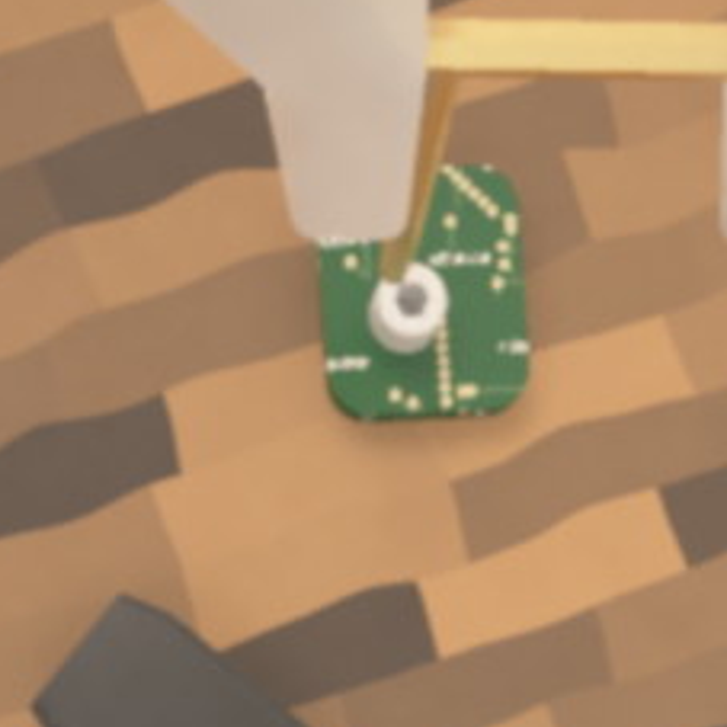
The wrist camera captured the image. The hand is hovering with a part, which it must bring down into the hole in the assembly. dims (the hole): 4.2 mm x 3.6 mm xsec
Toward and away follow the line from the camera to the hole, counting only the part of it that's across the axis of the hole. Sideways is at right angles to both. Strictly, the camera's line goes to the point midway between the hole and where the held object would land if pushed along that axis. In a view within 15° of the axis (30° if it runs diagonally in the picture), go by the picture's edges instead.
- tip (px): (394, 270)
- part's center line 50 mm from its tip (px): (428, 119)
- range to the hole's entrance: 20.5 cm
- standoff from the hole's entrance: 7.9 mm
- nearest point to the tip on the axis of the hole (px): (426, 271)
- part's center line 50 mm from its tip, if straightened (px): (508, 11)
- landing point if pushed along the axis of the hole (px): (381, 298)
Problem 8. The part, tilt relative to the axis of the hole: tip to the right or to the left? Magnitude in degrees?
right, 2°
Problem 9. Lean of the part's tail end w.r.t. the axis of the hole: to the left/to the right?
left
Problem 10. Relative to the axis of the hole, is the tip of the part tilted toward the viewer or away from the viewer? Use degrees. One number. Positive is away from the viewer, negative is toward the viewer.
11
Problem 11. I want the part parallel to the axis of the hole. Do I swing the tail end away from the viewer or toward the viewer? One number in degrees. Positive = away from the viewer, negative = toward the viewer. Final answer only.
11
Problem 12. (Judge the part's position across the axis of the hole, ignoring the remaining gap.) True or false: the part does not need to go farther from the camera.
False
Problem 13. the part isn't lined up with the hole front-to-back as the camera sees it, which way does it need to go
back, away from the camera
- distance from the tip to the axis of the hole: 3.6 mm
